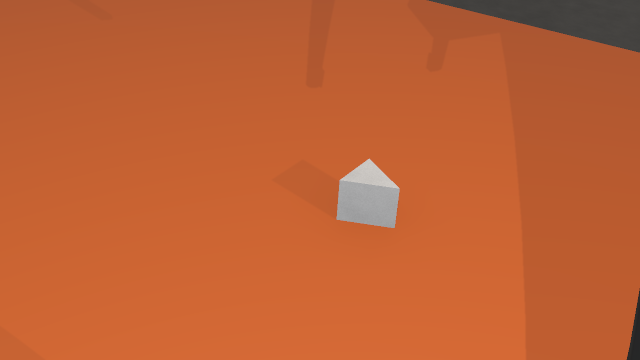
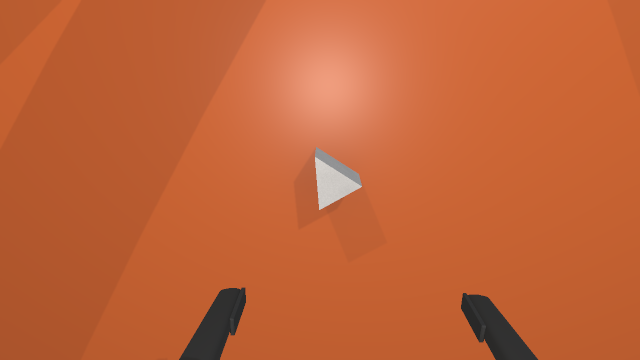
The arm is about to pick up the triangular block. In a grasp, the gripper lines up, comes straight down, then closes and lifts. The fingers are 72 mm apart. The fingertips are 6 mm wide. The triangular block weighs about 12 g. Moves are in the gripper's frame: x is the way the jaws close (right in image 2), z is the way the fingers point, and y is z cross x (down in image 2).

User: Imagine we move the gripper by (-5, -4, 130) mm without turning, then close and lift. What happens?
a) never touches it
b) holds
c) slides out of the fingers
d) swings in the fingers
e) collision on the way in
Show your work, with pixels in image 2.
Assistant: Open fingertips: (279, 174) and (389, 177)
Their height above the table: 9 mm
Way in: clear.
The fingers overlap it by 19 mm from their tips.
Width at the pads: 27 mm
Once gripped, the pads press on it head-on.
Weight: about 12 g
Center of mass: (331, 178), 6 mm horizontally from the middle of where it's gripped
The pads can hold that.
Answer: b

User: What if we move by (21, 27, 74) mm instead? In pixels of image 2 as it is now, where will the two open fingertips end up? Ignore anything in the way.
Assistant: (314, 260) and (449, 264)

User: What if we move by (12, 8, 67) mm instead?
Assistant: (296, 232) and (439, 236)

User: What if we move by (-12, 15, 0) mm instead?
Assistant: (213, 331) and (421, 336)

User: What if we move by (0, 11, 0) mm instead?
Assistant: (247, 321) and (457, 327)

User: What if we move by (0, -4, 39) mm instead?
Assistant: (263, 232) and (432, 236)

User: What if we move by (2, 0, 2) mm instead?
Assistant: (253, 290) and (465, 296)
